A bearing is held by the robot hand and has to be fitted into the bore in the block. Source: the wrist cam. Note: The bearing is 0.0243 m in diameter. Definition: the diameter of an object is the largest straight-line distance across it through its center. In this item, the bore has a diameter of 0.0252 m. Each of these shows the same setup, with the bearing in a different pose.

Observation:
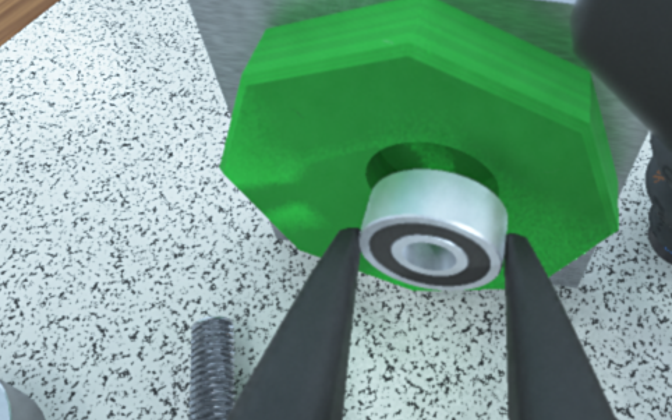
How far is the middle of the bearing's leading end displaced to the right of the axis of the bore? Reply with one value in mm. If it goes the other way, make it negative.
2.1
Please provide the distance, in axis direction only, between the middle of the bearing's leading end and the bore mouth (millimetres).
7.1 mm

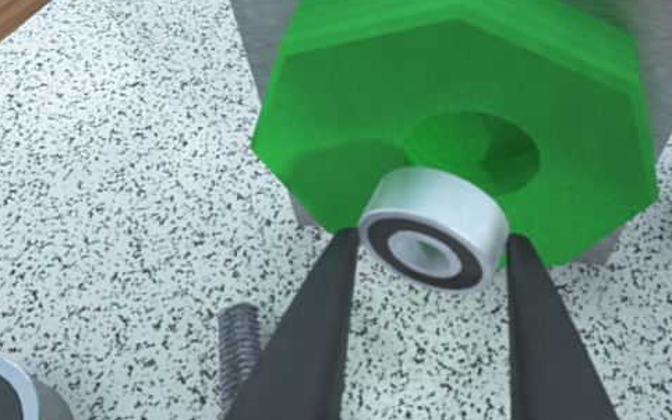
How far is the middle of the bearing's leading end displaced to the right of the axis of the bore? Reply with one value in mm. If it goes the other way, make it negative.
-3.5
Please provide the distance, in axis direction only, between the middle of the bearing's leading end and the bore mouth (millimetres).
11.1 mm

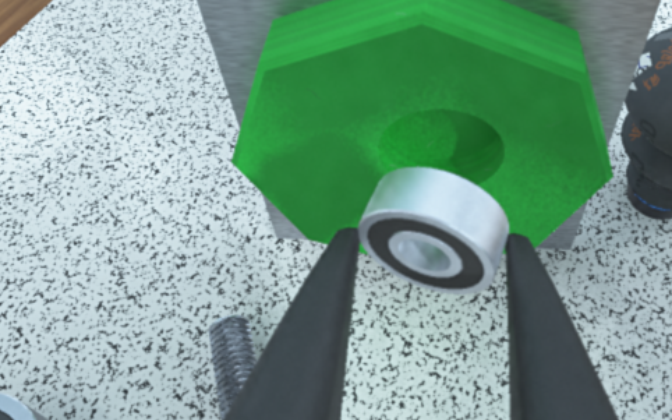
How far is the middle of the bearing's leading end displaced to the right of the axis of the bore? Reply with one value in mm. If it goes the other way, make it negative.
0.4
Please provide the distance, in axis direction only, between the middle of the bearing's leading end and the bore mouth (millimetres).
17.2 mm

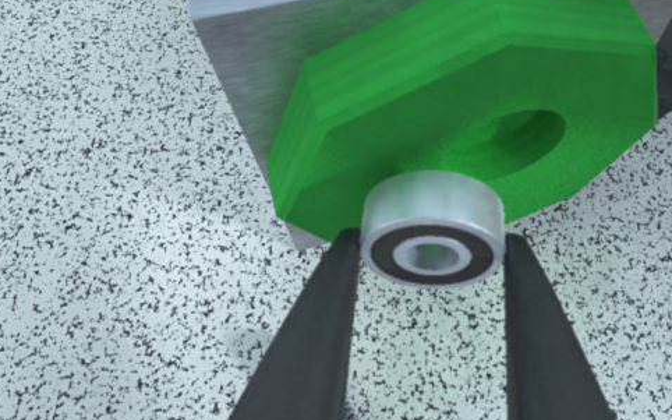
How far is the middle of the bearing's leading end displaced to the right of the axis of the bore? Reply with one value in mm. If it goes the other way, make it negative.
-15.8
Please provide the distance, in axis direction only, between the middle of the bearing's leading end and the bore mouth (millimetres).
9.2 mm

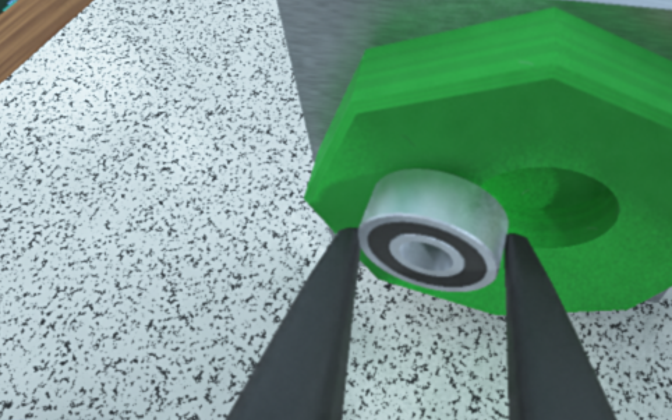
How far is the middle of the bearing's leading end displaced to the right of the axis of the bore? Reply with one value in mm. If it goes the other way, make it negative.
-17.9
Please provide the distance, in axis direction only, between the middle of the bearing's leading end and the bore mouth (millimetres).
1.7 mm

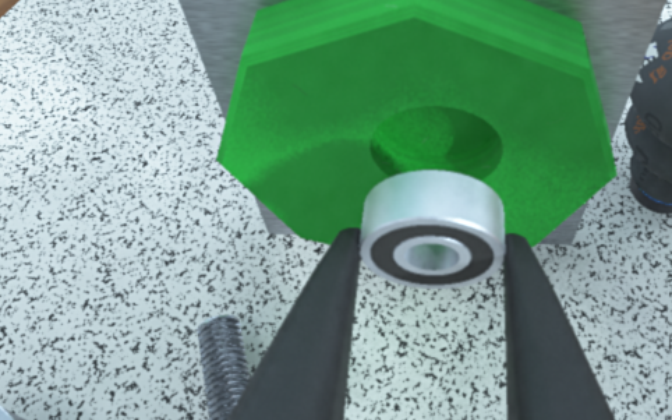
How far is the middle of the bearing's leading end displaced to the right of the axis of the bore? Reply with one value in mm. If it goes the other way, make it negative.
0.0
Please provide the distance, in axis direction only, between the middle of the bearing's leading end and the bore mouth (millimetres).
13.5 mm

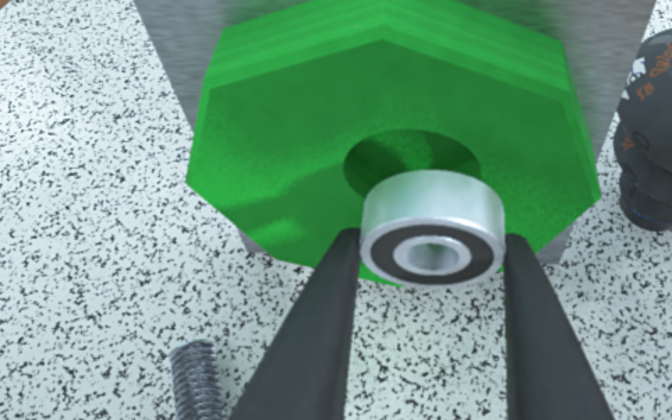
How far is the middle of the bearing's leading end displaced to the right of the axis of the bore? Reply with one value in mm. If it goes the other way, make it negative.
4.2
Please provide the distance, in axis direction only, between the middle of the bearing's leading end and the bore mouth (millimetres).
7.3 mm

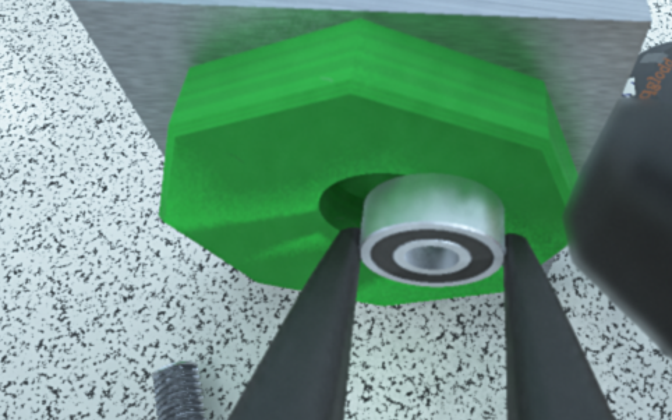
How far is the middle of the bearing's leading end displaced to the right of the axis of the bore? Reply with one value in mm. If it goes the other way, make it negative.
7.6
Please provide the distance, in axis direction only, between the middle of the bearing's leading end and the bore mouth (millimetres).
0.2 mm
